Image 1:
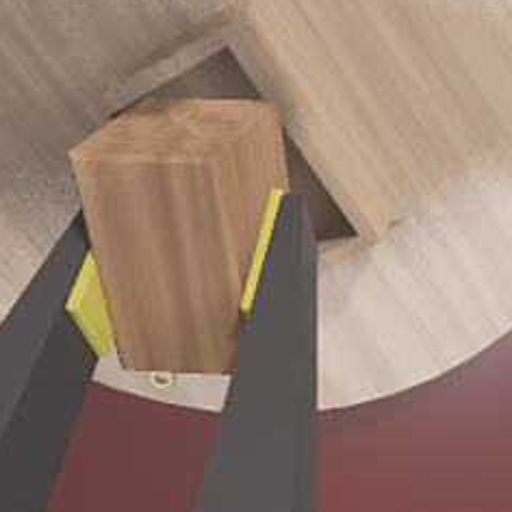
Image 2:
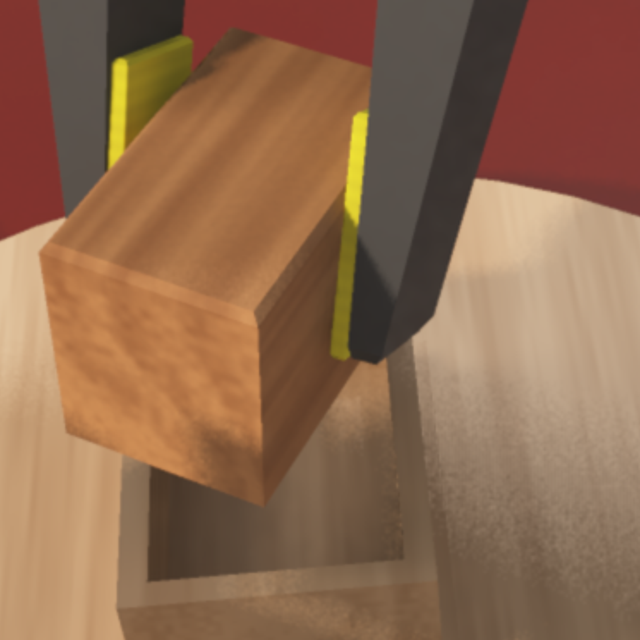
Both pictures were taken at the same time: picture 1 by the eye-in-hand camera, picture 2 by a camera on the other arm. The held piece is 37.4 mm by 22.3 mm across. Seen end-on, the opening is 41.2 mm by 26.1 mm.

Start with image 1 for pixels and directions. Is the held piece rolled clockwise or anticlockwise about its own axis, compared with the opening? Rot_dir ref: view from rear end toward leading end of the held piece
Clockwise

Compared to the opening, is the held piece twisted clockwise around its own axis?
Yes

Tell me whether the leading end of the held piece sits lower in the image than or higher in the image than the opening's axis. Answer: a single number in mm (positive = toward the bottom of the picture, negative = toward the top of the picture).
1

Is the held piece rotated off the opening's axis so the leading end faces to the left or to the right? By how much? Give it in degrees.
Right, 5 deg

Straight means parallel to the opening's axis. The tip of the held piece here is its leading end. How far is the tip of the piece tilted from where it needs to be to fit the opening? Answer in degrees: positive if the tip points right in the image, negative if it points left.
+5°

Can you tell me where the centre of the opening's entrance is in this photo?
(237, 177)

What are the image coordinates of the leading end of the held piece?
(230, 200)

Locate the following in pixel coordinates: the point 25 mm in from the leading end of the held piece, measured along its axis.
(166, 270)

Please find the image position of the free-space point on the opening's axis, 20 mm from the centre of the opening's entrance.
(201, 223)

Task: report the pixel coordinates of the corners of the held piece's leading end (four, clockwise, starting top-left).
(154, 101), (274, 104), (300, 291), (191, 287)

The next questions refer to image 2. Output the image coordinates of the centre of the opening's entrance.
(270, 423)

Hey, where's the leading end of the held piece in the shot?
(250, 354)

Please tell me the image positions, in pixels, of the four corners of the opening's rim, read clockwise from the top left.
(153, 305), (379, 284), (404, 559), (147, 582)

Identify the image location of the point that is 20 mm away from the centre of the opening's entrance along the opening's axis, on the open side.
(248, 284)

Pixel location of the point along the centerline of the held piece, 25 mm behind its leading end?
(242, 165)

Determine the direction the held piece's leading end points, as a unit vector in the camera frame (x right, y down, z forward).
[0.01, 0.64, 0.77]

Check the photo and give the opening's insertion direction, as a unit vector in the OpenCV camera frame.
[0.10, 0.65, 0.75]

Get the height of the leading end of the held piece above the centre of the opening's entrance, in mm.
9 mm

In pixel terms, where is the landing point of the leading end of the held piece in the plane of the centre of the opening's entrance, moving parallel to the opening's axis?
(260, 416)

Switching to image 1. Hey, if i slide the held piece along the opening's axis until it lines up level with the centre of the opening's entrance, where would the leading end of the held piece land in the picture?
(246, 180)

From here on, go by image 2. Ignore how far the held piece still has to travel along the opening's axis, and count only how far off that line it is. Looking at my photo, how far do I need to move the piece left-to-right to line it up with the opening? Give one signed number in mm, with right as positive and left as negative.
+1 mm

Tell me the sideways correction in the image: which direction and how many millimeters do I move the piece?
Right, 1 mm

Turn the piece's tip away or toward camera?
toward

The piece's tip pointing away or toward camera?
away
